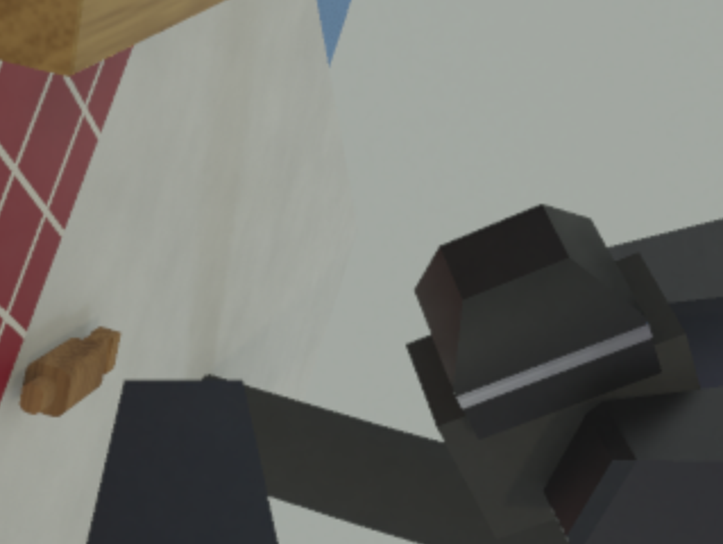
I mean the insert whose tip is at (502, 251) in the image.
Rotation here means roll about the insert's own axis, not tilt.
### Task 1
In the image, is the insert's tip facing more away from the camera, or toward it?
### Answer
Toward
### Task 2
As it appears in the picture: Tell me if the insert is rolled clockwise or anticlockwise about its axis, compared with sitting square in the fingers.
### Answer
Clockwise
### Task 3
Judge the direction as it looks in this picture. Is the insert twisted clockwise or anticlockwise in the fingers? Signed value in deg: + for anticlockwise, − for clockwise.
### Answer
-3
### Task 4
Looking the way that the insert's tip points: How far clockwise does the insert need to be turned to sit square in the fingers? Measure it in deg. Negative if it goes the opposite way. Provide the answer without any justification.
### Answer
3
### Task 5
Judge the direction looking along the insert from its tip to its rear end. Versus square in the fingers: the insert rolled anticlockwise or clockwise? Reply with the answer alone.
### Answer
Clockwise
